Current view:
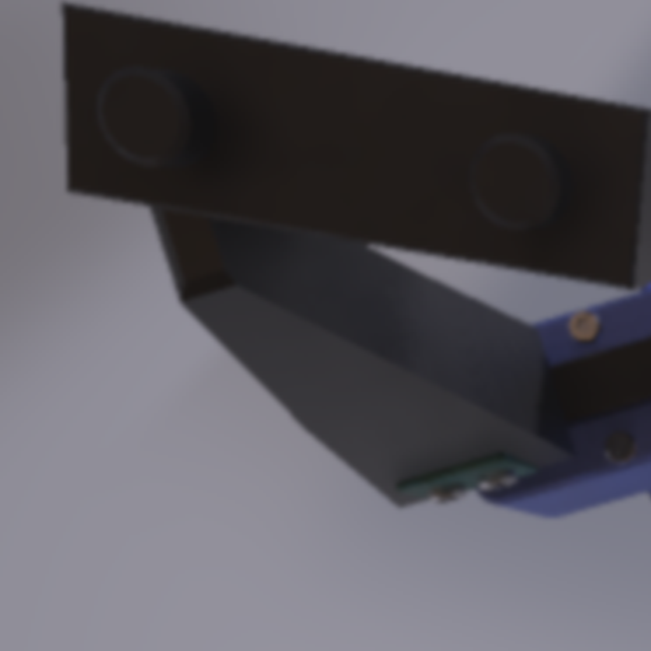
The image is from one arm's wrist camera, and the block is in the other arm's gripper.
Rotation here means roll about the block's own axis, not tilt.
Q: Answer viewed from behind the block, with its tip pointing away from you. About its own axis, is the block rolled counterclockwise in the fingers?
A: yes
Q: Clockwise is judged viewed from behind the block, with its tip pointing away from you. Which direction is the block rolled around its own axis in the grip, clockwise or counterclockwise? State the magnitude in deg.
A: counterclockwise, 25°
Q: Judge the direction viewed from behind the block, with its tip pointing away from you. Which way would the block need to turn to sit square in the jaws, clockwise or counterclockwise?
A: clockwise
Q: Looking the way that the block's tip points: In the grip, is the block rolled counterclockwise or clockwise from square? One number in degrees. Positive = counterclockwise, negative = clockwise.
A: 25
